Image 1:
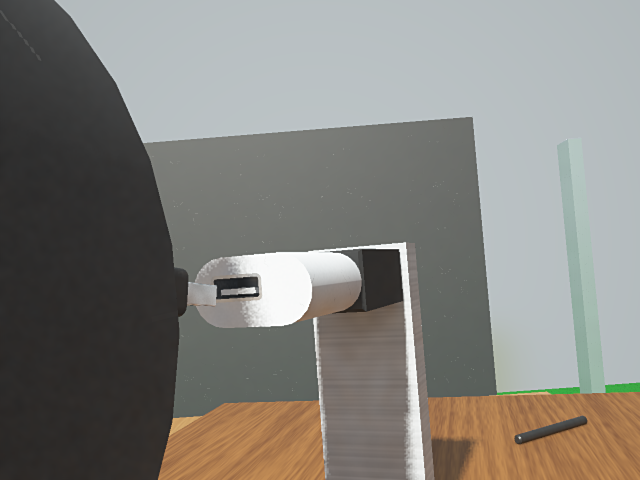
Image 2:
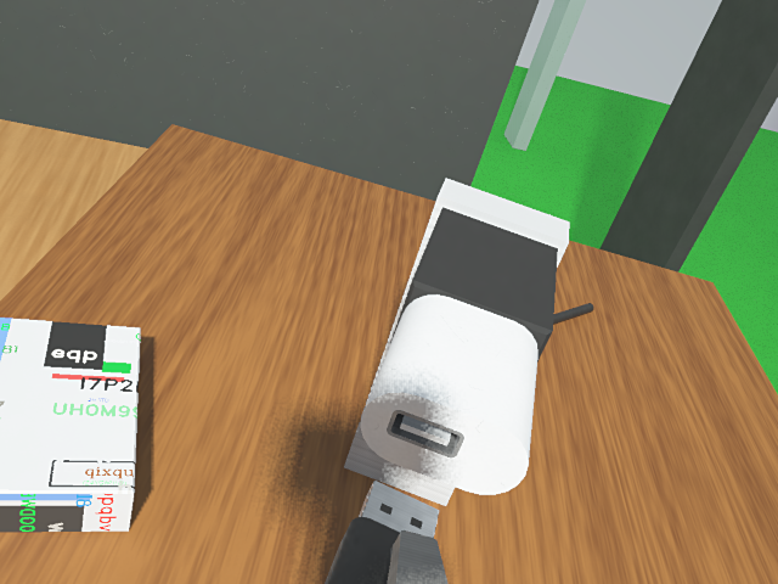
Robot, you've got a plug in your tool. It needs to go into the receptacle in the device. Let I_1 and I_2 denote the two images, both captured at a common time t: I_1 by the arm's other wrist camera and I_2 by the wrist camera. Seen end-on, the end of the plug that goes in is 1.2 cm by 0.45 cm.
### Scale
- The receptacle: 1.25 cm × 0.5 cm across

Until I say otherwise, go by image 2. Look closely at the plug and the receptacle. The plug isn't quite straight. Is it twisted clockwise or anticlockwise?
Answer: clockwise
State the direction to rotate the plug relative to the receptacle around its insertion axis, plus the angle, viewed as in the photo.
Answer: counterclockwise, 4°
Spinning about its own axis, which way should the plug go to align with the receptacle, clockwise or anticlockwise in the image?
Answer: It should go anticlockwise.
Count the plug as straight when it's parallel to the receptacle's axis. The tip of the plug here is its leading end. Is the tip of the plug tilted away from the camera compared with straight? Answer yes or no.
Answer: yes
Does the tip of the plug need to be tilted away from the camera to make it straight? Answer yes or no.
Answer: no
